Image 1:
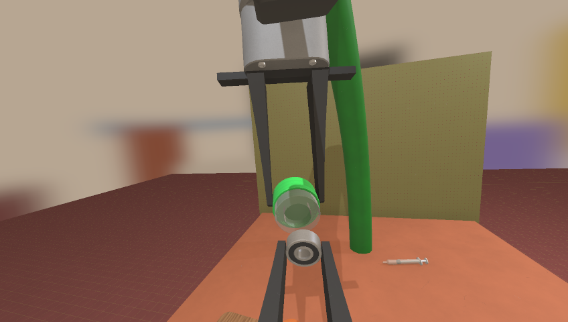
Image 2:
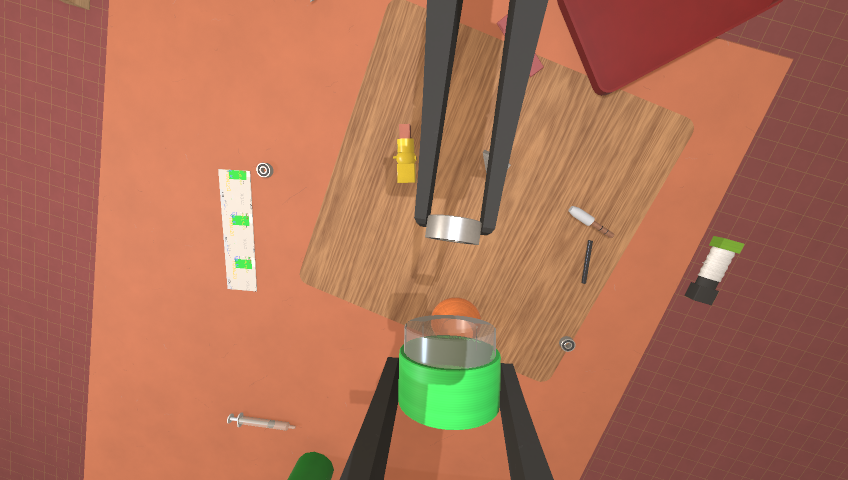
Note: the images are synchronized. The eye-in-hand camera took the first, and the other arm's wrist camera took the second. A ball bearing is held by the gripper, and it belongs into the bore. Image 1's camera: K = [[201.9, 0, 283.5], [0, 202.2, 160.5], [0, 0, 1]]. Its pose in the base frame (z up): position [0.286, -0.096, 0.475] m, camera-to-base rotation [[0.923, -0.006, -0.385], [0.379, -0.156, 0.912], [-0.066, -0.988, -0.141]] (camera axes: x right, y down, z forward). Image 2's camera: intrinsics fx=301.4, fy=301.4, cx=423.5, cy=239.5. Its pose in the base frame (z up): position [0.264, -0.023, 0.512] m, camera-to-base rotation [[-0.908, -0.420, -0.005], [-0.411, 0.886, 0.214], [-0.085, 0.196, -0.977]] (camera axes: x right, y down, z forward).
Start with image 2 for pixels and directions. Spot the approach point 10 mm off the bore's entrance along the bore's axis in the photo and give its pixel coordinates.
(450, 294)
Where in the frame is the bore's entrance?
(449, 325)
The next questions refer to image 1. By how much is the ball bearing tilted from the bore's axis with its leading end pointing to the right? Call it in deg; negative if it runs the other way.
7
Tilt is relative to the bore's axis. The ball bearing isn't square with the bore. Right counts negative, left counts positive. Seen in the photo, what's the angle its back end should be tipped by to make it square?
-7°
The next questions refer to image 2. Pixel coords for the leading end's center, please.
(451, 241)
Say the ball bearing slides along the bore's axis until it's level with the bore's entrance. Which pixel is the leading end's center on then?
(450, 328)
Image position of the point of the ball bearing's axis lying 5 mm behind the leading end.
(453, 225)
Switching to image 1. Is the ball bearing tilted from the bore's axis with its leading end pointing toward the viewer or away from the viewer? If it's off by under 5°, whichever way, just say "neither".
neither
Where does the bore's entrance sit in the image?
(297, 215)
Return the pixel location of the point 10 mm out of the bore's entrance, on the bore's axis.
(299, 225)
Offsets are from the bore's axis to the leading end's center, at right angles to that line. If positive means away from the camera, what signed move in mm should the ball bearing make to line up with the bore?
+3.1 mm
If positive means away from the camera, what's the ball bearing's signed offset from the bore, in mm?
-3.1 mm
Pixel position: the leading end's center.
(303, 242)
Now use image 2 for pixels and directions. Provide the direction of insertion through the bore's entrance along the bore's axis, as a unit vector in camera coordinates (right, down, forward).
[-0.02, 1.00, -0.01]
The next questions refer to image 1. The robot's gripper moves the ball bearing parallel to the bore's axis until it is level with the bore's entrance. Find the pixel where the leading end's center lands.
(297, 211)
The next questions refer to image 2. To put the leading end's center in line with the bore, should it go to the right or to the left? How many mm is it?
Left, 0.1 mm
